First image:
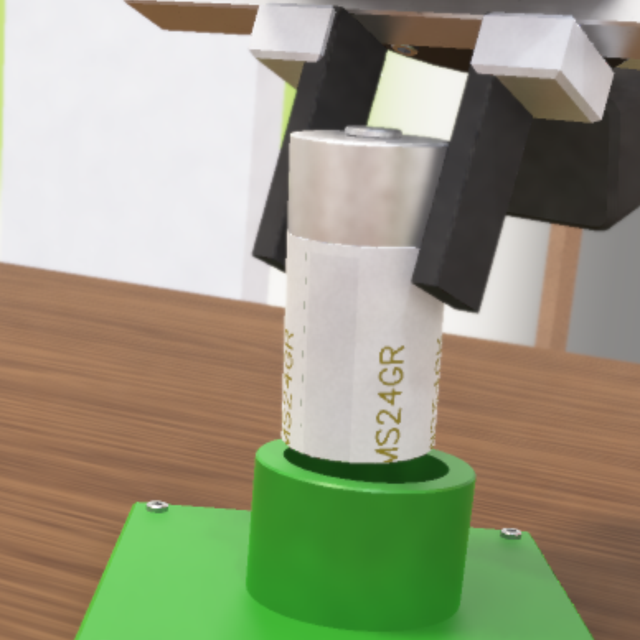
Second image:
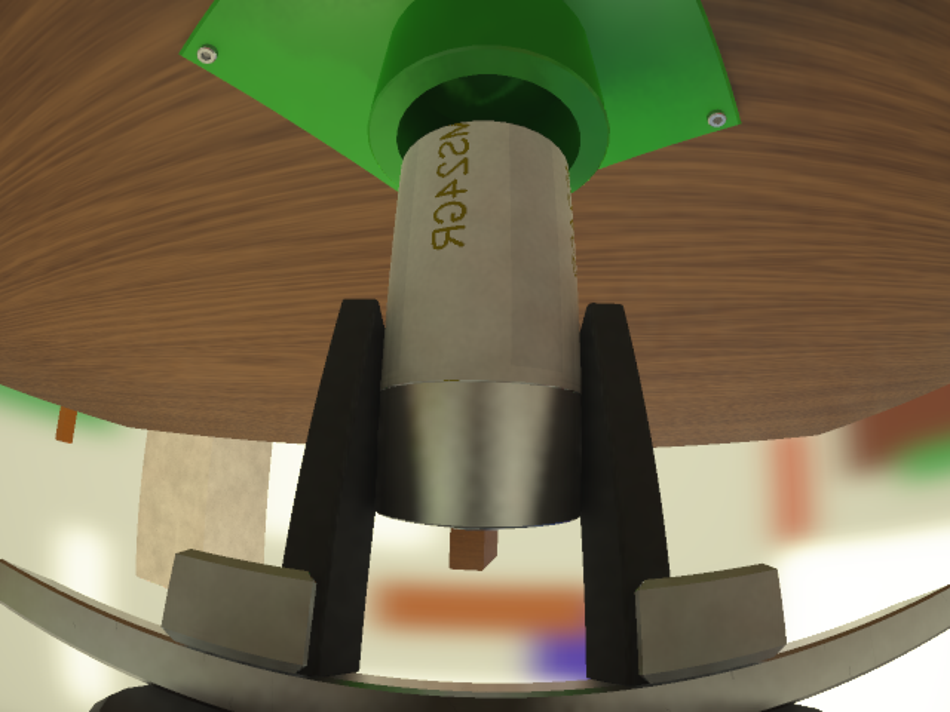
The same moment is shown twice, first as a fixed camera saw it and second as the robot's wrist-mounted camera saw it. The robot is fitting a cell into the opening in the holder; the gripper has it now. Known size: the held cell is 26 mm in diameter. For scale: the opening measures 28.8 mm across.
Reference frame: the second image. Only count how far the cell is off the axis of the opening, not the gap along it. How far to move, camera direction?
2.5 mm toward the camera.
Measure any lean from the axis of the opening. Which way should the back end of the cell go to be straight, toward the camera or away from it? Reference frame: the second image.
Toward the camera, by 5.1°.
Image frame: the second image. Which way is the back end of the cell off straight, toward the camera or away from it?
Away from the camera, by 5.1°.
